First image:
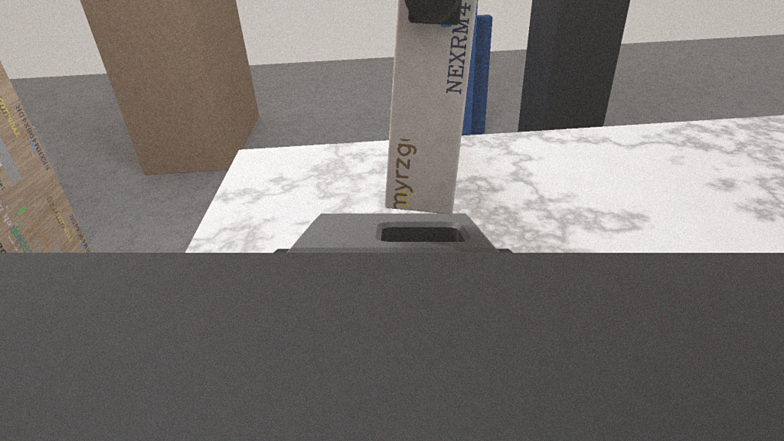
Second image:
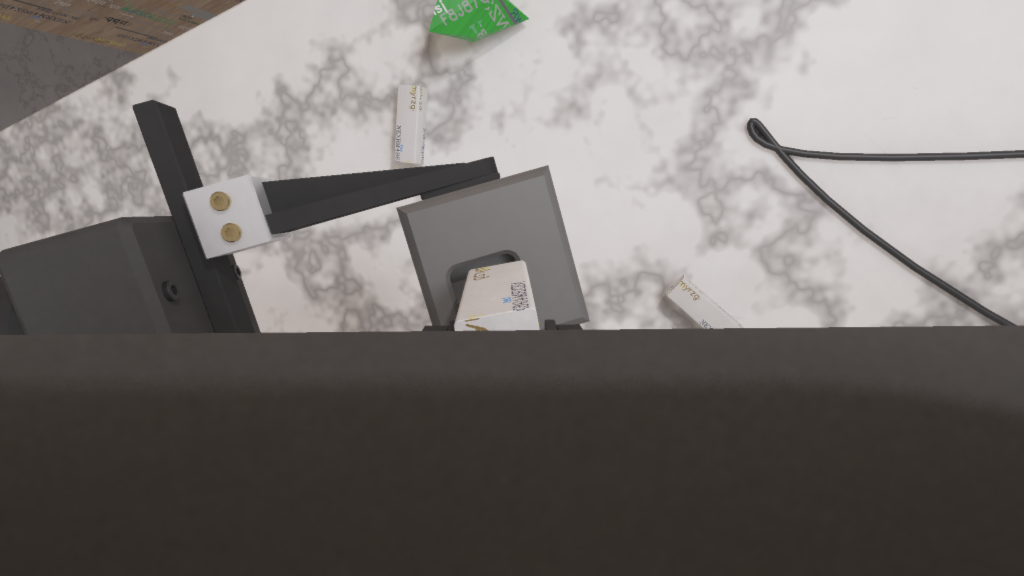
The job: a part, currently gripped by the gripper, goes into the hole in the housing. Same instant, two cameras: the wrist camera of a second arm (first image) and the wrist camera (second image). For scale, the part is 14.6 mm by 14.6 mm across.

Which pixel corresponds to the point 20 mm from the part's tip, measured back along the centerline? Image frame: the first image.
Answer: (427, 111)
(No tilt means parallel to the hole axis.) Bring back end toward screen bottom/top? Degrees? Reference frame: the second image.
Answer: Toward screen top, 6°
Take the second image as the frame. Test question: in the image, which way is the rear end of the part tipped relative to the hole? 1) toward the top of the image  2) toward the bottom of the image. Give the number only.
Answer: 2
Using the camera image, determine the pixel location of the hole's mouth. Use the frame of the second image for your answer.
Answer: (490, 294)
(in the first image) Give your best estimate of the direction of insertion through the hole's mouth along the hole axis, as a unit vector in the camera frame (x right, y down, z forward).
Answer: [0.00, 0.98, 0.20]
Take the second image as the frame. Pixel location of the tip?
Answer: (501, 292)
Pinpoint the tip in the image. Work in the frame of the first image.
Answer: (419, 202)
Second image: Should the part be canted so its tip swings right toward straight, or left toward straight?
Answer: Left
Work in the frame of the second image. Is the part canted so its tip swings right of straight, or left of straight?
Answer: Right
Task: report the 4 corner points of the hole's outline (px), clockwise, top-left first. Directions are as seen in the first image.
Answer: (382, 222), (456, 222), (468, 240), (380, 240)
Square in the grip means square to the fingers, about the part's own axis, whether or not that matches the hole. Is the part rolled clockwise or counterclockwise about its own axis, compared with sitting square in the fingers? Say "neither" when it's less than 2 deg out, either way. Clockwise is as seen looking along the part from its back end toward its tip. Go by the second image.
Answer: counterclockwise
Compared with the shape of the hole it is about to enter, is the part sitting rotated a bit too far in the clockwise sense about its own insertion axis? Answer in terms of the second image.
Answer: Yes
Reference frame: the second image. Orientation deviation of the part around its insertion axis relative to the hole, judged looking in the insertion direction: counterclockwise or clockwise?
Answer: clockwise
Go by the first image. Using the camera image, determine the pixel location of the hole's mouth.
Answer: (421, 230)
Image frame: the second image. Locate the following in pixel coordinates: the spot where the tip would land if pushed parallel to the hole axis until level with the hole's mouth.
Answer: (499, 289)
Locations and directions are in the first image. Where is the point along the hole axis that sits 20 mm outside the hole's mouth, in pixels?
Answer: (422, 140)
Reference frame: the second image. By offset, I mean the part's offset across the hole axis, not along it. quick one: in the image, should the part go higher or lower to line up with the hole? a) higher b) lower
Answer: b
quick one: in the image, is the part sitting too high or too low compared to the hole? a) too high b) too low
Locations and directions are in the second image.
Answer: a
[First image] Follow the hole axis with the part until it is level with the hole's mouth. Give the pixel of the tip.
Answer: (419, 228)
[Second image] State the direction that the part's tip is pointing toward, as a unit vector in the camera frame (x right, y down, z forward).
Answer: [-0.02, -0.22, 0.98]
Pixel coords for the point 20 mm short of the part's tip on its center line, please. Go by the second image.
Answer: (501, 313)
